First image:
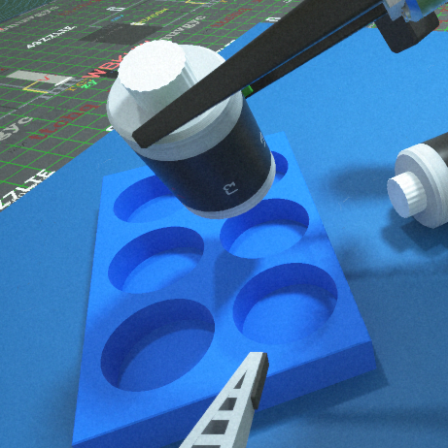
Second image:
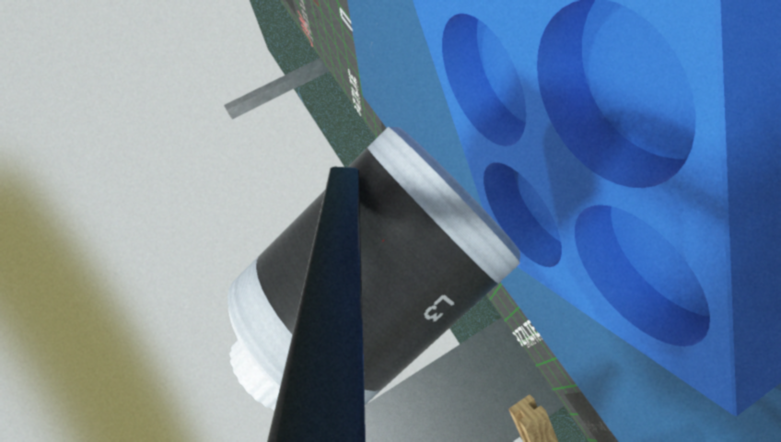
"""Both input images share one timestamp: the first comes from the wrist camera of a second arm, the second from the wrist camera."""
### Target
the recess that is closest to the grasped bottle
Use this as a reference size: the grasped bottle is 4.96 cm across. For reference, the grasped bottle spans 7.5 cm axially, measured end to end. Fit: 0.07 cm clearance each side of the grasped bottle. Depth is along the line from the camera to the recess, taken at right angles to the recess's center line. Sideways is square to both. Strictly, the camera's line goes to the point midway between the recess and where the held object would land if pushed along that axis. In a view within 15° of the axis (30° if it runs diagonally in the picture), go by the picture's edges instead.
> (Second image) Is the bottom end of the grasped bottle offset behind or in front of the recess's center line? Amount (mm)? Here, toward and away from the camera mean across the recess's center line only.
behind, 11 mm

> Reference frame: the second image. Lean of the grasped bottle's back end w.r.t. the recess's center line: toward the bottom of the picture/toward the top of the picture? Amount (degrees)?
down, 14 degrees

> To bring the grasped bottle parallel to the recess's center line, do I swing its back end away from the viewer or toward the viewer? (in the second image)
toward

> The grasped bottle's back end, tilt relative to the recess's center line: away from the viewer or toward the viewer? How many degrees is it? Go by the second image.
away, 16 degrees

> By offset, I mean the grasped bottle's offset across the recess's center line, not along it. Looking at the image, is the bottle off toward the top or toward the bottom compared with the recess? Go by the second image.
It's off toward the bottom of the image.
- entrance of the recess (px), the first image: (264, 226)
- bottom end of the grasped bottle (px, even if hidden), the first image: (227, 177)
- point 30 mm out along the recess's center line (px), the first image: (250, 184)
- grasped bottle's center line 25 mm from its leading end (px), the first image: (207, 147)
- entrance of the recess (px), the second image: (603, 100)
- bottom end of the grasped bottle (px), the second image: (458, 189)
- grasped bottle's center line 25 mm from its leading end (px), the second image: (391, 254)
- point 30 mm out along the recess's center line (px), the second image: (508, 155)
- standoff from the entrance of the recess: 42 mm
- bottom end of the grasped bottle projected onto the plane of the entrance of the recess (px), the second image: (582, 118)
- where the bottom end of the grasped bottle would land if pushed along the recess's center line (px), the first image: (250, 238)
